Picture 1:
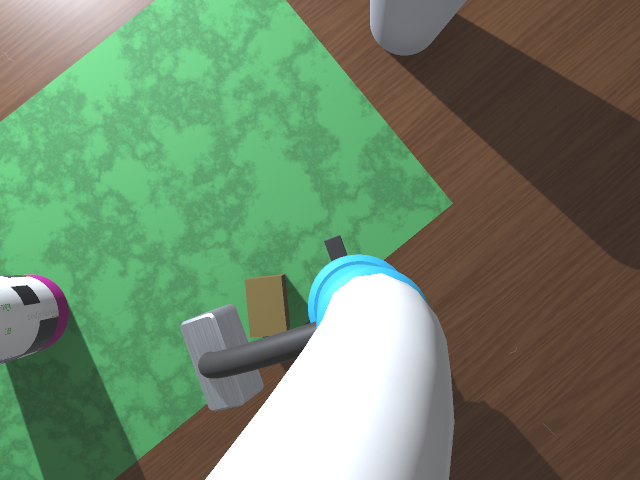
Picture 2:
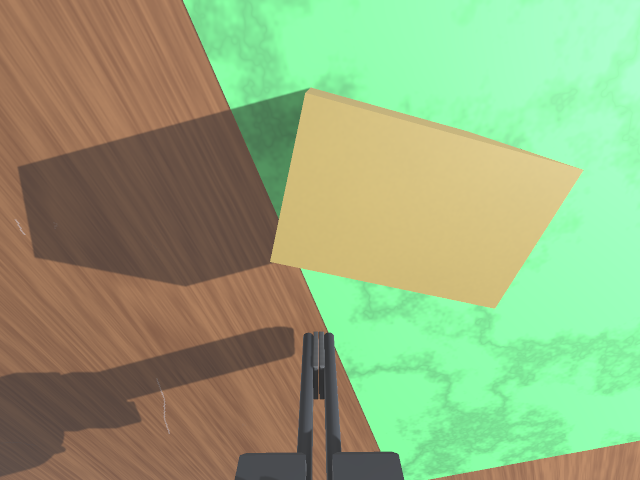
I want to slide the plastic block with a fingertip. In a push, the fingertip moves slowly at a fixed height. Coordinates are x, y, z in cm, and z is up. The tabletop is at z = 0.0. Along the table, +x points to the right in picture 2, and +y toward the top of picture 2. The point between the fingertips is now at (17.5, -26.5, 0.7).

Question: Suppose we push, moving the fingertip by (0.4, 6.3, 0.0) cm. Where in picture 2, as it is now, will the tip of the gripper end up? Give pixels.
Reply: (335, 156)

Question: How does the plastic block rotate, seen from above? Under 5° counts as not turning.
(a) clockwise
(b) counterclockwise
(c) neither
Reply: a
